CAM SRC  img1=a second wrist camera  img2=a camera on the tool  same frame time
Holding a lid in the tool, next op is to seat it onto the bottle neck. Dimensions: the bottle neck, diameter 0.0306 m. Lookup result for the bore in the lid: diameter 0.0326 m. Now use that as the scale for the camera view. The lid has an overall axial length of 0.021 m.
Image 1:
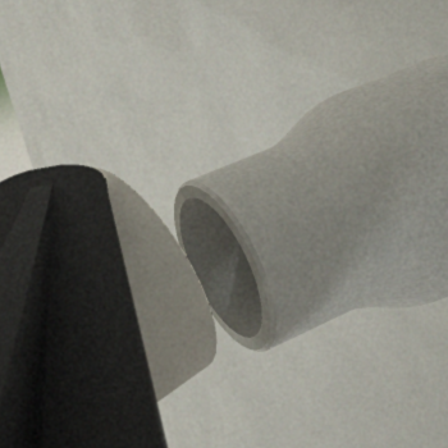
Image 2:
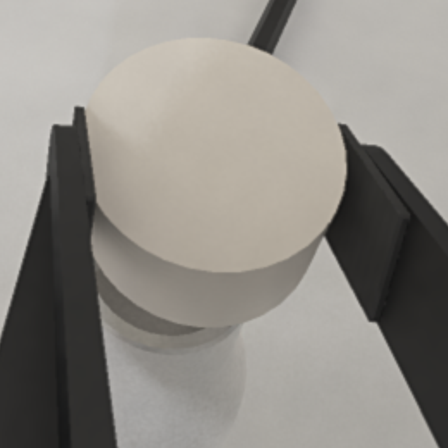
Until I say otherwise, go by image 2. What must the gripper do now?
Swing the lid's back end 9.7 degrees away from the camera, pivoting on its leading end. Move the lid 3.4 mm left and 3.6 mm towards the camera. Then push it straight on.
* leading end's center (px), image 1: [140, 267]
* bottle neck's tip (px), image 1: [217, 267]
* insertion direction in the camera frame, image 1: [0.91, -0.35, 0.21]
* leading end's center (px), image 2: [197, 209]
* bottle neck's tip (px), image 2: [163, 263]
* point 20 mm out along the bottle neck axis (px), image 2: [178, 192]
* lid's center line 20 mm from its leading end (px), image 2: [209, 147]
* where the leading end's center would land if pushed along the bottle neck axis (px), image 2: [187, 251]
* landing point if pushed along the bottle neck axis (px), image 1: [206, 239]

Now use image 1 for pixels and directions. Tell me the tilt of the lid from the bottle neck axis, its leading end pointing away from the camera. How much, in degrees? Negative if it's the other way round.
4.8

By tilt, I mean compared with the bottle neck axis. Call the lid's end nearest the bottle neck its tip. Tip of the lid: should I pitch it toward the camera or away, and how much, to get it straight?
Toward, 4.8°
